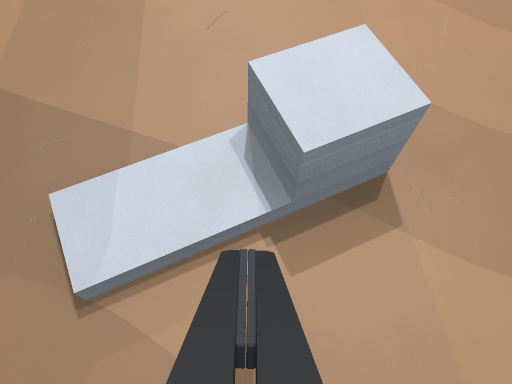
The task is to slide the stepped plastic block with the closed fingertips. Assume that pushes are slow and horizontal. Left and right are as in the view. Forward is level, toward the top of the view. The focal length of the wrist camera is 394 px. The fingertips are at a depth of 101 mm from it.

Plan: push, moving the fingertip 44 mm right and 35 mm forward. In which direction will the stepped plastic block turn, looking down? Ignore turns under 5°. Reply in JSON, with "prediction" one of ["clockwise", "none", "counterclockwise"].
{"prediction": "none"}

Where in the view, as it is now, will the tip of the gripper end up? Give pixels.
(396, 145)

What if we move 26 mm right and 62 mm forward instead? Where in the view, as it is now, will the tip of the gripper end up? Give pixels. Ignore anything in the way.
(328, 77)

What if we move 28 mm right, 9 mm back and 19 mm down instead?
(344, 310)

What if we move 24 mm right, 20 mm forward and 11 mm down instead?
(325, 207)
